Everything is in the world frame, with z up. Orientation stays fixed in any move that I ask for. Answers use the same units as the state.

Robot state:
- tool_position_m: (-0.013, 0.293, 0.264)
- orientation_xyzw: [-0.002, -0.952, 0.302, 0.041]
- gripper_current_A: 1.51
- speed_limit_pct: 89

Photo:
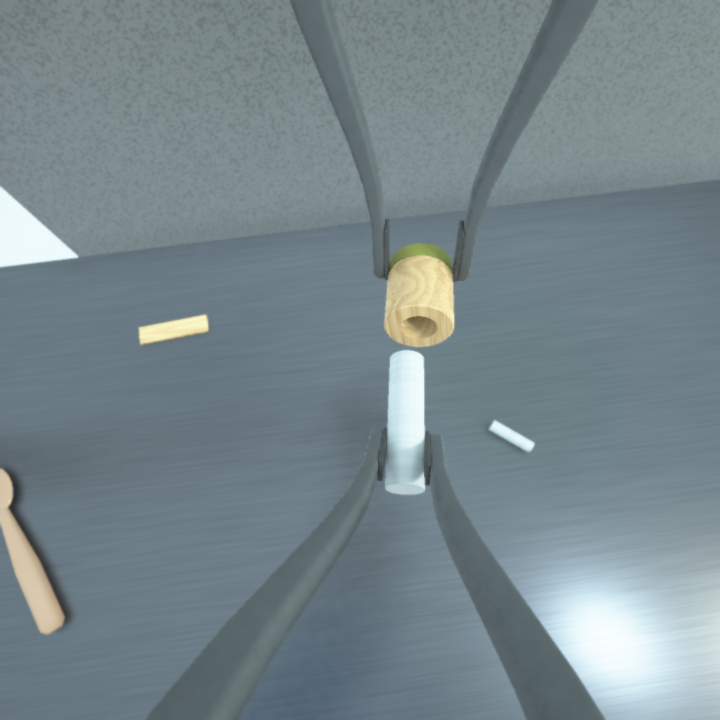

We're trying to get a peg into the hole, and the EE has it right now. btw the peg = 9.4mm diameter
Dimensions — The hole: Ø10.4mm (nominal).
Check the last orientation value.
[-0.002, -0.952, 0.302, 0.041]
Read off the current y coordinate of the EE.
0.293 m
